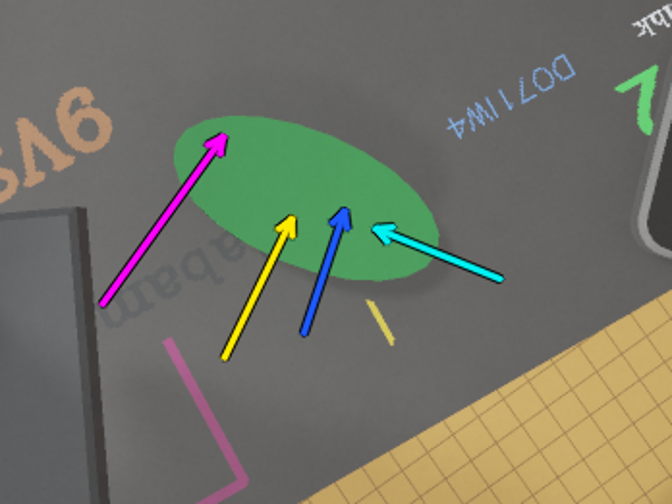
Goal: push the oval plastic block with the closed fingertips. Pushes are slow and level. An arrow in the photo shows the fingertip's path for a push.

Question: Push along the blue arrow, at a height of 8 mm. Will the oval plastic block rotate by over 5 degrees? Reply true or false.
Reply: true
